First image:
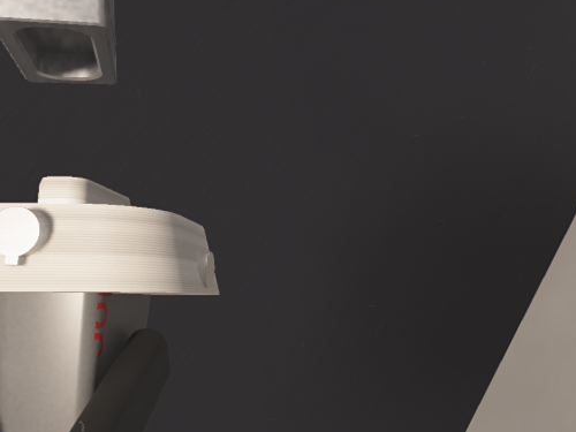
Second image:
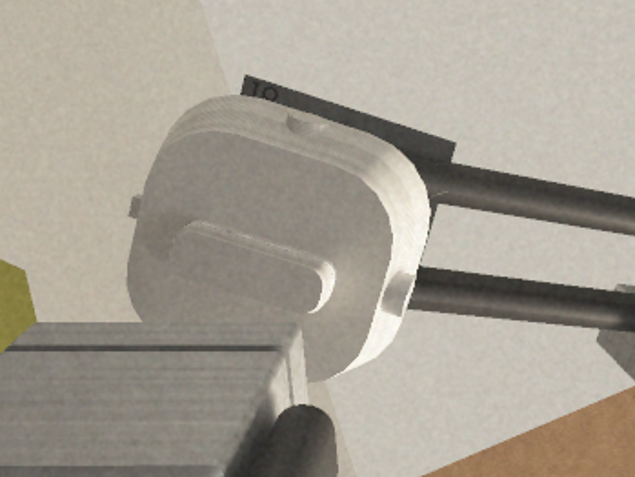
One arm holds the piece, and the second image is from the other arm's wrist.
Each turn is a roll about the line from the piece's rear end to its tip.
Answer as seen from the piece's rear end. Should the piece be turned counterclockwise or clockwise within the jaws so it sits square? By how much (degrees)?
0 deg
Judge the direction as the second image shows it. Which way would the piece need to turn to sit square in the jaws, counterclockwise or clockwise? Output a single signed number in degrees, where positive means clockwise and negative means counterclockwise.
0
